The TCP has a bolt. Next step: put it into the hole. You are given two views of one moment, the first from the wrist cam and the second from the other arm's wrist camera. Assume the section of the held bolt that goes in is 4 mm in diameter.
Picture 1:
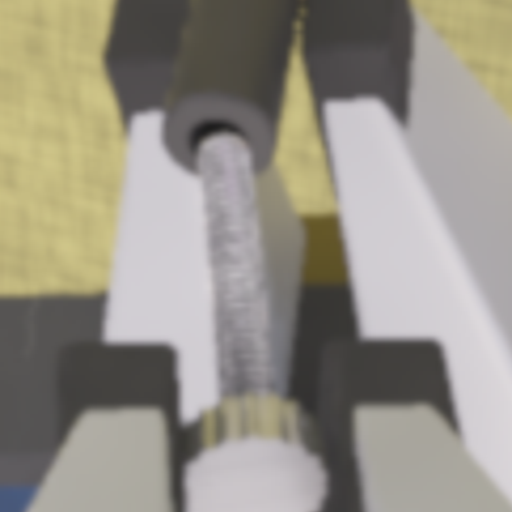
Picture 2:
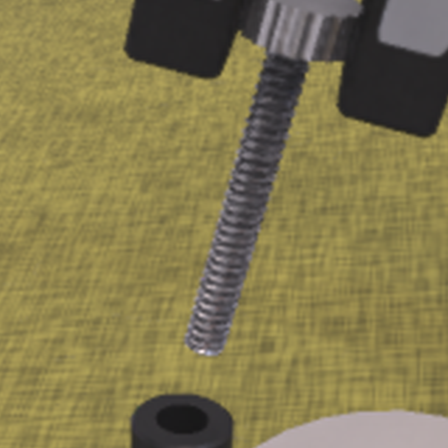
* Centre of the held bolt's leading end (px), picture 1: x=223, y=153
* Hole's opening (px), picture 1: x=218, y=142
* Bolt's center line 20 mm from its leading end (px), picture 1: x=240, y=337
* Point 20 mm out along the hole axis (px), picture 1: x=181, y=321
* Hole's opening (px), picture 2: x=182, y=418
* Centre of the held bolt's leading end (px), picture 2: x=203, y=345
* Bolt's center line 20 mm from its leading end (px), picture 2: x=260, y=150
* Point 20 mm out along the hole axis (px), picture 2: x=192, y=226
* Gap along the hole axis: 6 mm
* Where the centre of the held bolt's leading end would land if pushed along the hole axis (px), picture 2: x=200, y=396
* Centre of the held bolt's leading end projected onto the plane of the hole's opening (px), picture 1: x=233, y=105
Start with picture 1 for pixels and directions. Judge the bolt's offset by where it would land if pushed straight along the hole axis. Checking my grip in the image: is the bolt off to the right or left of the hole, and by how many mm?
Right, 1 mm
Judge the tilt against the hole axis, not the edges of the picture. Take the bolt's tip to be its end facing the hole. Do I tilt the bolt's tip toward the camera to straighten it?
Yes.
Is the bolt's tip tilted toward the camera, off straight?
No.
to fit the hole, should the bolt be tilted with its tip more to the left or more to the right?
right
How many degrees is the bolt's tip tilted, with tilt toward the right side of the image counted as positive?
-10°
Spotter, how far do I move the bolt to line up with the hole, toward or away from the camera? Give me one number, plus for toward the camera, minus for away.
-4 mm
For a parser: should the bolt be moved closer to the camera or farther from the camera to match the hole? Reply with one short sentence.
It should be moved farther from the camera.
